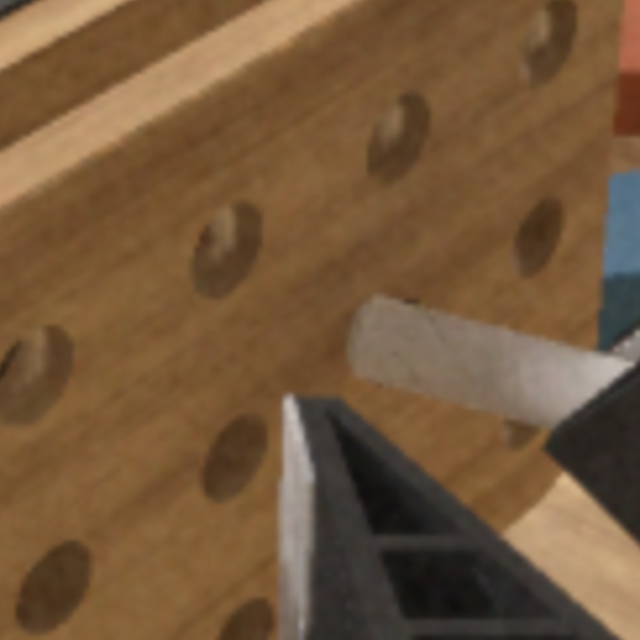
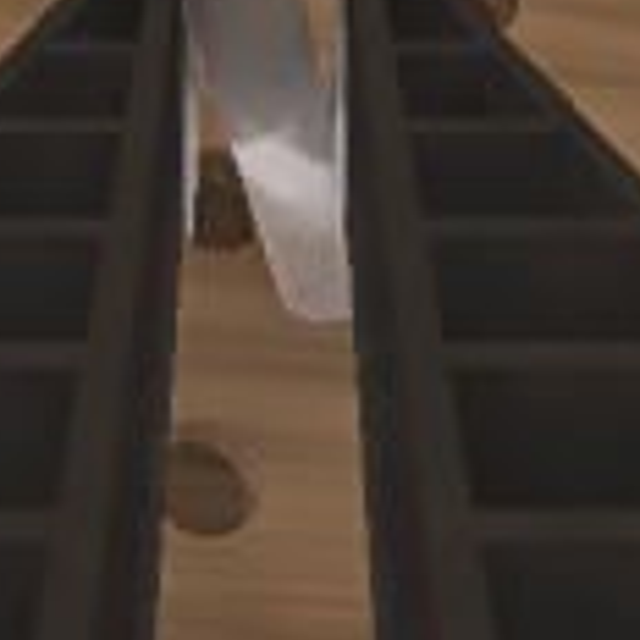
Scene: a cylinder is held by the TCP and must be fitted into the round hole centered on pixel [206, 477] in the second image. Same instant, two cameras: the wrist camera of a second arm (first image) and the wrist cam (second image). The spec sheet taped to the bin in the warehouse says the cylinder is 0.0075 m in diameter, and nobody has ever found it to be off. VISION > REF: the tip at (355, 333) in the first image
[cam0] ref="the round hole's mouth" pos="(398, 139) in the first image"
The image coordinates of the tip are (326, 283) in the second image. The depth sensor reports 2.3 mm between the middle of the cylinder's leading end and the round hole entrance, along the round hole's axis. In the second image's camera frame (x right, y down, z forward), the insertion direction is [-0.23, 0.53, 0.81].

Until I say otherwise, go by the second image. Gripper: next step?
Swing the cylinder's back end 22° right and 6° down in the image, pivoting on its tip. Move the cylinder 9 mm left and 15 mm down in the image. Then slide it straight in.
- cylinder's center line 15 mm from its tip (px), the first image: (519, 377)
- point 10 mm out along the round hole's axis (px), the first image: (490, 178)
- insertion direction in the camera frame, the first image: [-0.70, -0.38, 0.61]
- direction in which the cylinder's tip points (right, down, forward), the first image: [-0.92, -0.25, 0.30]
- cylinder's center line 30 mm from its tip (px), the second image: (268, 82)
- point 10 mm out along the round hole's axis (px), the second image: (235, 437)
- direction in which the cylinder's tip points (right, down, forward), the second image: [0.15, 0.62, 0.77]
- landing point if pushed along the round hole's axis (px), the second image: (318, 294)
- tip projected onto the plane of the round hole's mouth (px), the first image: (335, 323)
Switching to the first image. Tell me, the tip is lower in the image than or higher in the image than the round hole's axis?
lower
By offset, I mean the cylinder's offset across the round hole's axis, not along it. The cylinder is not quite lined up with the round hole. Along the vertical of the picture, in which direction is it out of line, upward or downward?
Downward
